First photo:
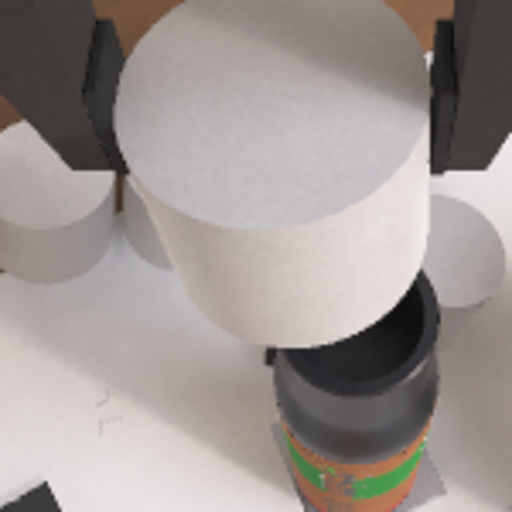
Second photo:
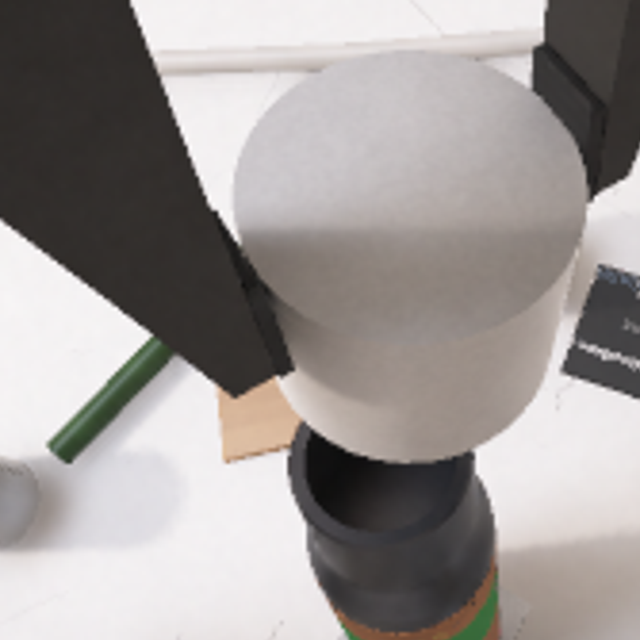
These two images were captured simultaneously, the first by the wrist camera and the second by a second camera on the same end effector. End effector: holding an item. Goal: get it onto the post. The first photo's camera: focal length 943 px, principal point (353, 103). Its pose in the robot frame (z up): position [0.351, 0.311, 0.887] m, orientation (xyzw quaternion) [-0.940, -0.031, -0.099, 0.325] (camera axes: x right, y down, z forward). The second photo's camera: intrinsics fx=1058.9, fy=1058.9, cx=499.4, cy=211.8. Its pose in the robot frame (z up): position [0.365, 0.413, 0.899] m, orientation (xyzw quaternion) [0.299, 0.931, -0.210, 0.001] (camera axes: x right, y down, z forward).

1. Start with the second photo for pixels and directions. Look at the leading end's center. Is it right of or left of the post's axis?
Right
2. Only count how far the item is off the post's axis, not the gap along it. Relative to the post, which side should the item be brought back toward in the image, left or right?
Left
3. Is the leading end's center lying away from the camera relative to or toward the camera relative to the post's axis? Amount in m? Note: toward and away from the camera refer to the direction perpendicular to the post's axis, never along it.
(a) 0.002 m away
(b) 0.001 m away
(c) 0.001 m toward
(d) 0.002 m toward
a
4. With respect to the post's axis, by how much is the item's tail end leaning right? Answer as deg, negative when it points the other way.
4
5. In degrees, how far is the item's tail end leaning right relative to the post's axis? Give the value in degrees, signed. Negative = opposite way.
4
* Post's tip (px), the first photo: (357, 313)
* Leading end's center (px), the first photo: (299, 226)
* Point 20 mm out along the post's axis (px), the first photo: (357, 260)
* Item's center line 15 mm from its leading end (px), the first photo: (286, 160)
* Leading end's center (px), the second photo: (412, 326)
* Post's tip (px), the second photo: (380, 455)
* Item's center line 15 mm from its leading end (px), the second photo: (412, 258)
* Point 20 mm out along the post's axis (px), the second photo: (363, 391)
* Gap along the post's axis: 0.029 m
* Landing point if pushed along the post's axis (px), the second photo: (429, 430)
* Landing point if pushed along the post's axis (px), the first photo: (308, 310)
